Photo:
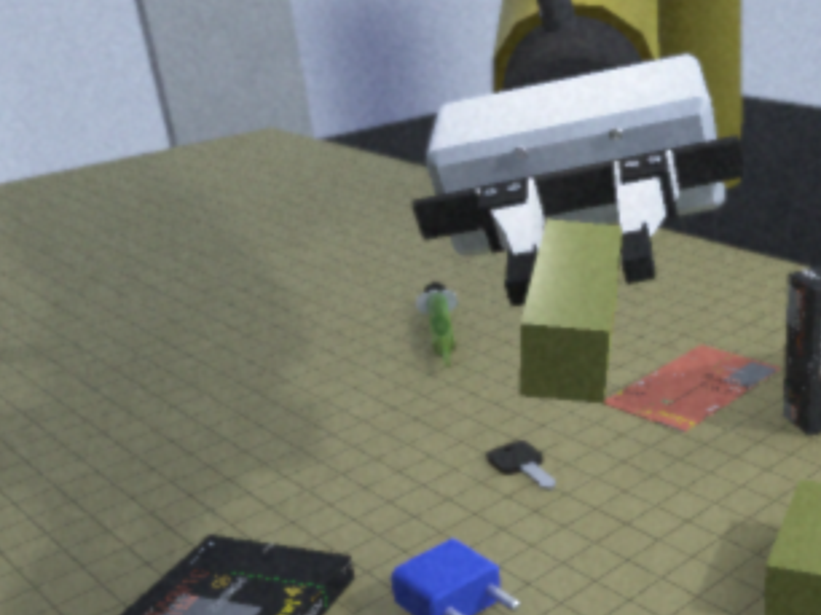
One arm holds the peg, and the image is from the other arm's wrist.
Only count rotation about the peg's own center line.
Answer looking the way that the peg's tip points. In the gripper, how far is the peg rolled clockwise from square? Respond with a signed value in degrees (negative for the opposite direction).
-15
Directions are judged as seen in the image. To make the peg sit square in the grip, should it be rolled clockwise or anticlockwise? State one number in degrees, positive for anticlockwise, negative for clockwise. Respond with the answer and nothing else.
15
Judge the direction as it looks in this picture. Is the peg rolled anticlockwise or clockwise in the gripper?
Clockwise
